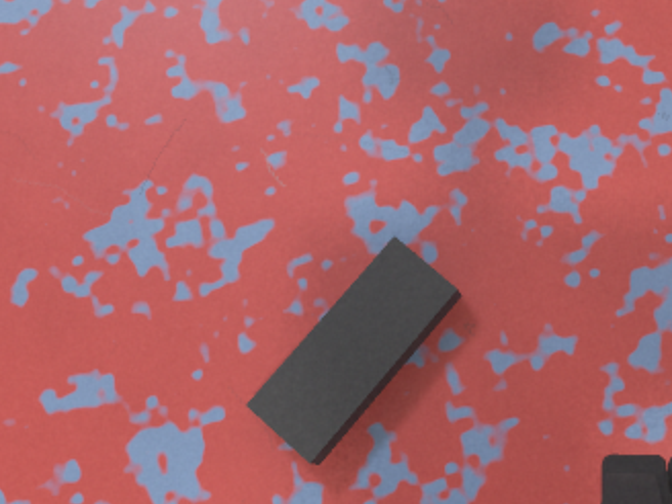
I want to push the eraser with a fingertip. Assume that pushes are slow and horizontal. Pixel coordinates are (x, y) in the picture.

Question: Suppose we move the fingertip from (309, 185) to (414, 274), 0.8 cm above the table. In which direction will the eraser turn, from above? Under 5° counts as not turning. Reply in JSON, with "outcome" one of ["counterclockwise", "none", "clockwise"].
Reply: {"outcome": "clockwise"}
